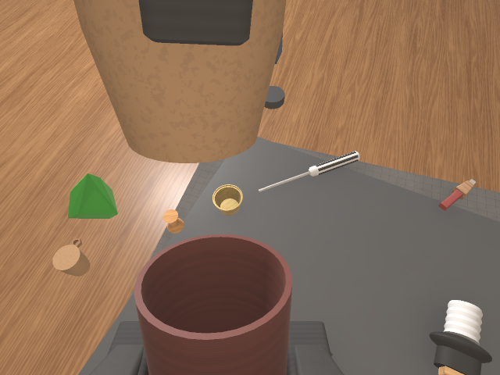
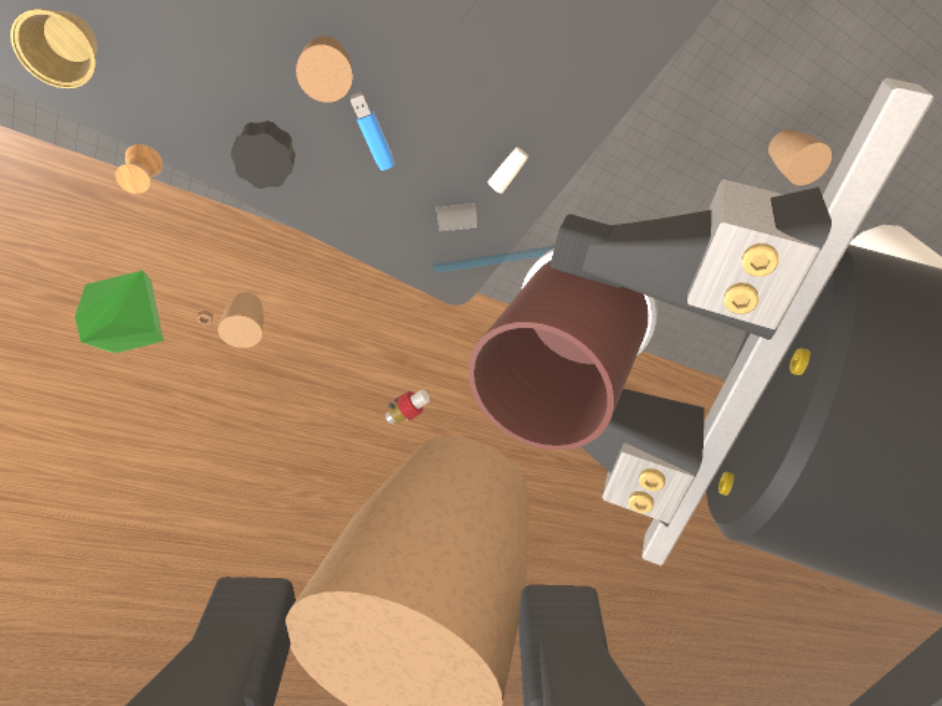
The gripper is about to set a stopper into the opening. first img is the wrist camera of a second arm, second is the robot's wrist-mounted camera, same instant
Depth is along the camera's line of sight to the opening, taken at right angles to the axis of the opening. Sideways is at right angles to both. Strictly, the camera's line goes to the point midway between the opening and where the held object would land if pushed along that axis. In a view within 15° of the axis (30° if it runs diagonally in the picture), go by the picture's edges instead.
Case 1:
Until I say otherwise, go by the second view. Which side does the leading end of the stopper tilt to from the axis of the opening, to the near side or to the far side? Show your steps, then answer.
If it were straight, the stopper would be seen about 51° from end-on
It's seen about 48° from end-on
Its rear end leans 51 - 48 = 3° to the near side, so its leading end points to the far side
So: far side

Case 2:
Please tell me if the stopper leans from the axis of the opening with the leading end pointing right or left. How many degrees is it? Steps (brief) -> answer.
Leading end at [466, 486]
30 mm back along its center line: [398, 649]
If it were straight, that would be at [370, 639]
The difference has a component of 28.4 px right
At about 7.79 px/mm, that's 28.4 / 7.79 = 3.6 mm
Its rear end leans asin(3.6 / 30) = 7° that way, so its leading end points left
So: left, 7°

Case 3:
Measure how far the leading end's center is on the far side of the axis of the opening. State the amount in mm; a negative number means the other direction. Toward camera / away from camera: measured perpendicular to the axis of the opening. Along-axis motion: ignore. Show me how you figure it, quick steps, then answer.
The second view: leading end at [466, 486], opening at [537, 389]
The first view: leading end at [193, 134], opening at [214, 275]
Let g be the gap along the axis, d the offset away from the second view's camera, and s the offset to the right in the second view
s ≈ -1.8 mm
In the second view it looks 20.1 mm out along the axis: 0.64 g + 0.77 d + 0.01 s = 20.1
In the first view it looks -2.2 mm across the axis (right is positive): -0.94 d - 0.34 s = -2.2
Solving: g = 27.8 mm, d = 3.0 mm
So: 3.0
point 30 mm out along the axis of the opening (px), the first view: [206, 124]
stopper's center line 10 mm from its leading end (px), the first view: [189, 72]
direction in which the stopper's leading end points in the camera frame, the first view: [-0.03, 0.85, 0.52]
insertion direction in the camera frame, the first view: [0.00, 0.91, 0.41]
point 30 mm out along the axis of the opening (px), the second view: [476, 491]
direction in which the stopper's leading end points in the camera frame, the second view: [0.29, -0.52, 0.80]
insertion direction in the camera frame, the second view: [0.41, -0.50, 0.76]
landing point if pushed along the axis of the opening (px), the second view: [524, 394]
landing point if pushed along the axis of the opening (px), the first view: [203, 267]

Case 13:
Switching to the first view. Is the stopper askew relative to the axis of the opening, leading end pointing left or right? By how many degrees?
0°

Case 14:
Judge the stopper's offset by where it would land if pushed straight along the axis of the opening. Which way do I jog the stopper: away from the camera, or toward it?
toward

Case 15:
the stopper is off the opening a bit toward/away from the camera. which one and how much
away, 2.8 mm
